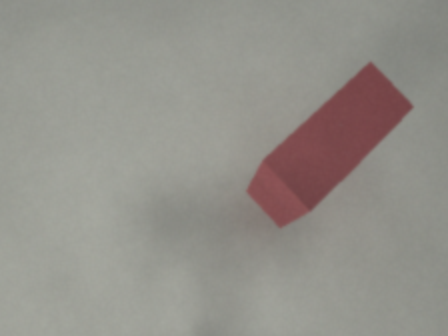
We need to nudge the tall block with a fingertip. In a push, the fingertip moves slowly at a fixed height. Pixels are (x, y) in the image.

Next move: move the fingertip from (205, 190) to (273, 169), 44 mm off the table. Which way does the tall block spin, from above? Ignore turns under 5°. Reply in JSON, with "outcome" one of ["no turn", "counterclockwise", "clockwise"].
{"outcome": "no turn"}
